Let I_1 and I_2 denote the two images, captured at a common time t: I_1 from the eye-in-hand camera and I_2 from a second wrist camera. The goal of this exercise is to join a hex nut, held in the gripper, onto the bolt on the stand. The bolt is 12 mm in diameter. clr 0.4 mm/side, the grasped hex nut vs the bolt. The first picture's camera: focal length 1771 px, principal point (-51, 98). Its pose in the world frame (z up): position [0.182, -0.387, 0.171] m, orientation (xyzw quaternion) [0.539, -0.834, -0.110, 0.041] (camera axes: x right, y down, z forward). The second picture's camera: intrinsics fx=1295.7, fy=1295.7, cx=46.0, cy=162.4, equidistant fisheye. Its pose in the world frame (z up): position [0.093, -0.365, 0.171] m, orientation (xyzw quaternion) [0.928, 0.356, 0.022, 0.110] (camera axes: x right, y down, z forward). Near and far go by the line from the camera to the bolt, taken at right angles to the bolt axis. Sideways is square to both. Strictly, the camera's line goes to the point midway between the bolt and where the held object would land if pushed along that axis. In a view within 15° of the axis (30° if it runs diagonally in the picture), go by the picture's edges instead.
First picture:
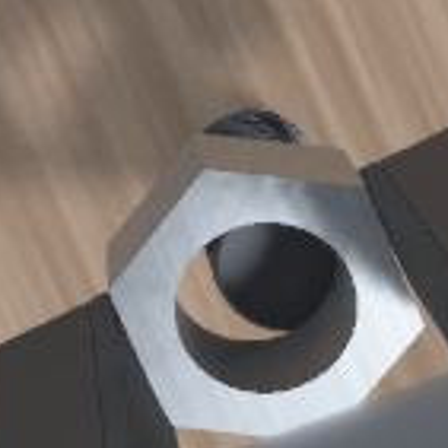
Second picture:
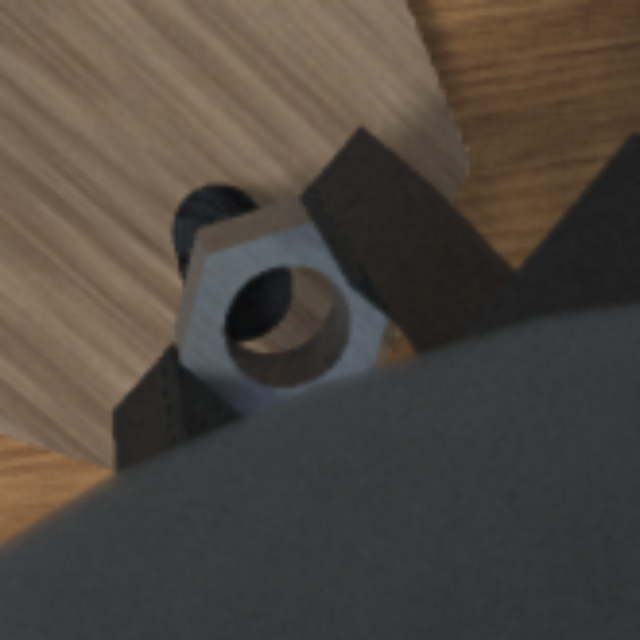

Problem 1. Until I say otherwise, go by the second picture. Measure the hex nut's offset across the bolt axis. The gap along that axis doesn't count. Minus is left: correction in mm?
-3 mm
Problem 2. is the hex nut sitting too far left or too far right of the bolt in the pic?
too far right
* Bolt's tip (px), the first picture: (289, 263)
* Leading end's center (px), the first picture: (251, 261)
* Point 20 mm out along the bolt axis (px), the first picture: (331, 359)
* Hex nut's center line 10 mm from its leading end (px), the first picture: (265, 307)
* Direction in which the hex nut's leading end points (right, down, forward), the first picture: [0.07, -0.24, 0.97]
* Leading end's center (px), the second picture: (273, 296)
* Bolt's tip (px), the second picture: (239, 293)
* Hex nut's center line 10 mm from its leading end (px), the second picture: (287, 326)
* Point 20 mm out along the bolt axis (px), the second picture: (262, 361)
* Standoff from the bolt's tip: 2 mm
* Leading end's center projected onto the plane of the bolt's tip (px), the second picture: (270, 289)
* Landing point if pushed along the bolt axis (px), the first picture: (248, 252)
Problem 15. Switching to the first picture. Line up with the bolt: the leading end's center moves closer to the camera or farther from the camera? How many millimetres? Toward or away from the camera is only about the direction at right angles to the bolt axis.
Farther, 2 mm
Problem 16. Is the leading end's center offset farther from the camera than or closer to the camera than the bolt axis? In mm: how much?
Closer, 2 mm
